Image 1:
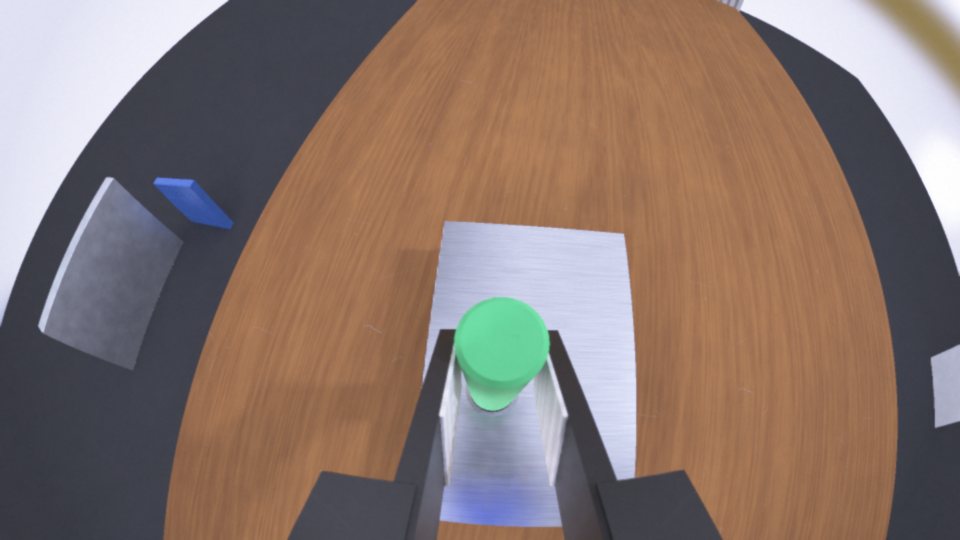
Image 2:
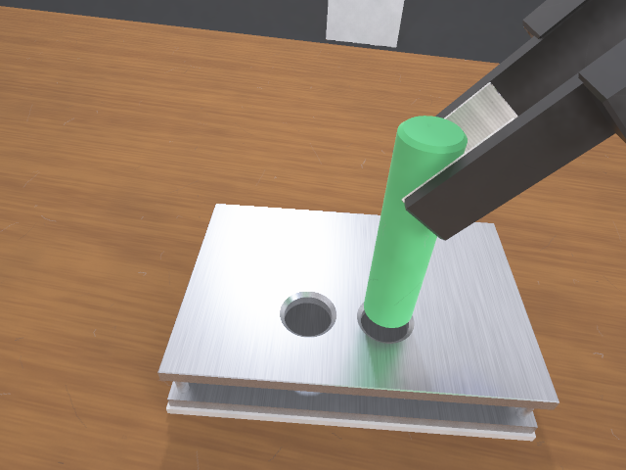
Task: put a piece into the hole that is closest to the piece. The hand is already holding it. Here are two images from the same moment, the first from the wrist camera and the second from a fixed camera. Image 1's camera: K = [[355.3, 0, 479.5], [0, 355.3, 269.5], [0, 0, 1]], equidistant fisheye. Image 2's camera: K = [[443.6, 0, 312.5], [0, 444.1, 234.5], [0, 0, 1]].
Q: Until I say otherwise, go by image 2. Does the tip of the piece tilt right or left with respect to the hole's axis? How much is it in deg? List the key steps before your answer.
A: Tip at (387, 309)
50 mm back along its center line: (409, 225)
If it were straight, that would be at (409, 225)
The difference has a component of 0.4 px left
At about 2.78 px/mm, that's 0.4 / 2.78 = 0.1 mm
Its back end leans asin(0.1 / 50) = 0° that way
Final answer: 0°

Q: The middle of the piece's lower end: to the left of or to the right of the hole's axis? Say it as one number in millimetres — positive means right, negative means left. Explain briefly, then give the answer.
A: Tip at (387, 309), hole at (385, 318)
Gap along the axis ≈ 6.8 mm
Pushed straight in, it lands at (385, 318)
Its miss has a component of 0.3 px left
Scale that way ≈ 2.25 px/mm
Offset = 0.3 / 2.25 = 0.1 mm
Final answer: -0.1

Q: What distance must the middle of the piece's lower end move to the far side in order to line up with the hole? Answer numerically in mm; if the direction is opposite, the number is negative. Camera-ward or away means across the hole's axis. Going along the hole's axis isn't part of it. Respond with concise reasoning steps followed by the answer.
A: Tip at (387, 309), hole at (385, 318)
Gap along the axis ≈ 6.8 mm
Pushed straight in, it lands at (385, 318)
Its miss has a component of 0.1 px to the near side
Scale that way ≈ 1.75 px/mm
Offset = 0.1 / 1.75 = 0.1 mm
Final answer: 0.1
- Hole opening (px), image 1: (492, 389)
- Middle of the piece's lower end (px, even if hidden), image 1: (492, 387)
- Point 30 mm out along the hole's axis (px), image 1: (494, 381)
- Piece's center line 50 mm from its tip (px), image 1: (496, 369)
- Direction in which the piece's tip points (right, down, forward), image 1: [0.01, 0.44, 0.90]
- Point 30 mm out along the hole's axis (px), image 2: (396, 274)
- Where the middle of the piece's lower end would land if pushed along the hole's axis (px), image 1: (492, 389)
